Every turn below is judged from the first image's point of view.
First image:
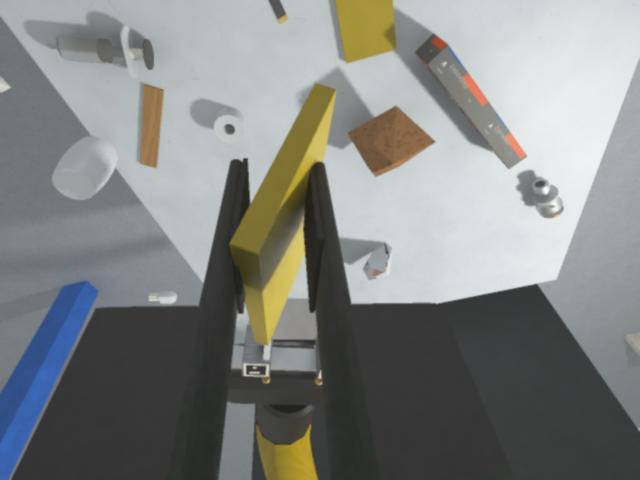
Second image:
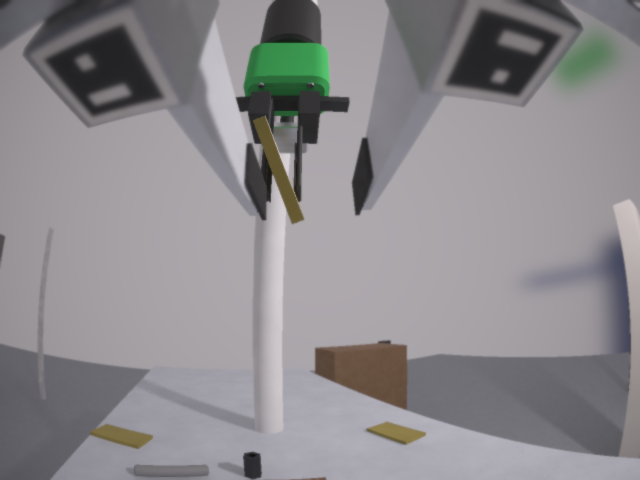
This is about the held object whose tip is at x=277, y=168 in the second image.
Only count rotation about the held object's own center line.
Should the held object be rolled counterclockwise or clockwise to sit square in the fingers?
counterclockwise
